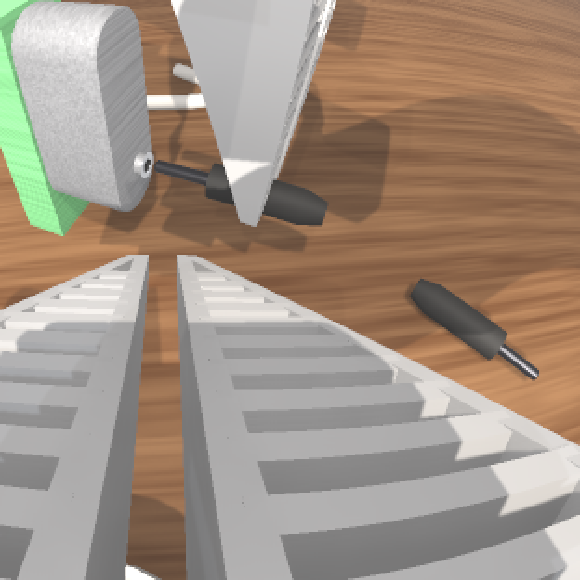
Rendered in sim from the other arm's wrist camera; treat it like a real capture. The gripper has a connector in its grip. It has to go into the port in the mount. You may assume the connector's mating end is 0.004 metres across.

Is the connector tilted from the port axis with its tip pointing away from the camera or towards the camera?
Towards
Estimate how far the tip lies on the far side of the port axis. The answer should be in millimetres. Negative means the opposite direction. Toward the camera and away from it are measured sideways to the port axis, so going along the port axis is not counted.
2.8
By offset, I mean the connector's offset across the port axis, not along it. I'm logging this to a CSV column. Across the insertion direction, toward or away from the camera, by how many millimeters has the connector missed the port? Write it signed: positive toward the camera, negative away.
-2.8
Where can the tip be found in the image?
(156, 165)
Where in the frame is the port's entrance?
(147, 165)
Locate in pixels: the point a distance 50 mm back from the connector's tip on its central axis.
(315, 211)
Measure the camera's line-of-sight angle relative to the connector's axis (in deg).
70.5°
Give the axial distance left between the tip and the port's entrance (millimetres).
1.7 mm
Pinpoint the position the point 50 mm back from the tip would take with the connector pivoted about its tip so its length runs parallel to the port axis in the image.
(314, 213)
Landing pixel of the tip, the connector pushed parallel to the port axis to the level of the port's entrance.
(151, 164)
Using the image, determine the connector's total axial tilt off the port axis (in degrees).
2.6°
